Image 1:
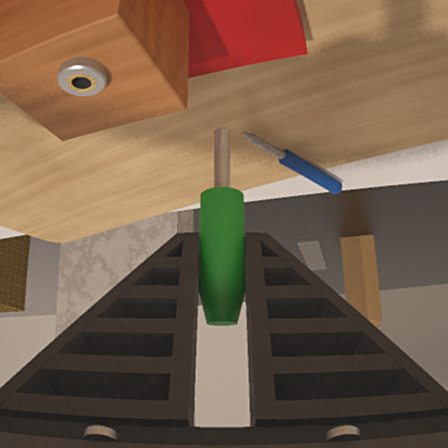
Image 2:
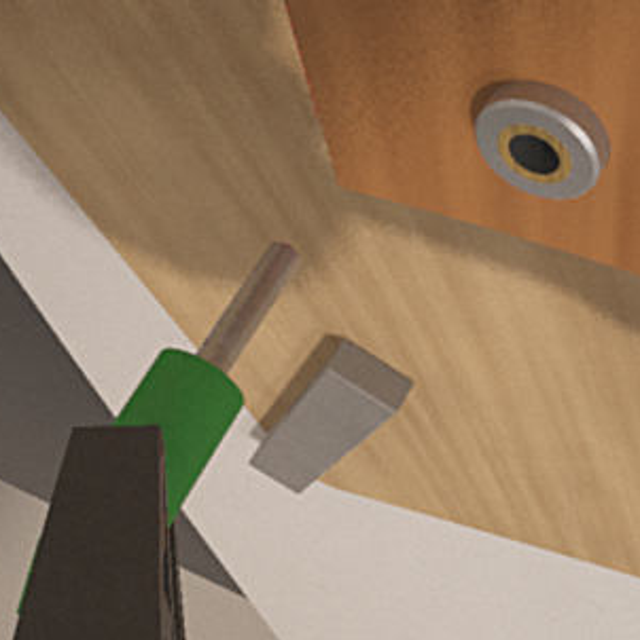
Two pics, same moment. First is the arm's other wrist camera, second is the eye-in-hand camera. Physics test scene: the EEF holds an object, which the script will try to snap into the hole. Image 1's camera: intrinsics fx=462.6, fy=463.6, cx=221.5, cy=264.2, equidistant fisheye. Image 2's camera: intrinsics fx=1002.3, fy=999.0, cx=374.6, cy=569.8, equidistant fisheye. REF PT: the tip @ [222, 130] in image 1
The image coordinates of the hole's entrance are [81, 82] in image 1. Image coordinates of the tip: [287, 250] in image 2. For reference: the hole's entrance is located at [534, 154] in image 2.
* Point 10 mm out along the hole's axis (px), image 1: [75, 120]
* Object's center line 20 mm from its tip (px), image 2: [191, 394]
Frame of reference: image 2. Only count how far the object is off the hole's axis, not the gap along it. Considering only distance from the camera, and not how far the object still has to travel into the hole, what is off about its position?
It is too far from the camera
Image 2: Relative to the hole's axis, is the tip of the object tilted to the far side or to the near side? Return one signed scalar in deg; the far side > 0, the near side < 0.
1
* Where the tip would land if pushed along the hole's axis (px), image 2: [294, 240]
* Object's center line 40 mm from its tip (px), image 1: [222, 289]
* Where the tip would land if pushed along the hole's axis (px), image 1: [221, 125]
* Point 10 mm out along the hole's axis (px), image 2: [484, 239]
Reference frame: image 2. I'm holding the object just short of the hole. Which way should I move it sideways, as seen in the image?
Right.
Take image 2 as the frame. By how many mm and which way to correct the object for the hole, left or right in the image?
14 mm right
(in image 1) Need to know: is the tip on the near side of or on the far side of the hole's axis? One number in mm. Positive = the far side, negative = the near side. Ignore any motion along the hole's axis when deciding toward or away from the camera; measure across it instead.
15
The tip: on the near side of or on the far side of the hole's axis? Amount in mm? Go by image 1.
Far side, 15 mm
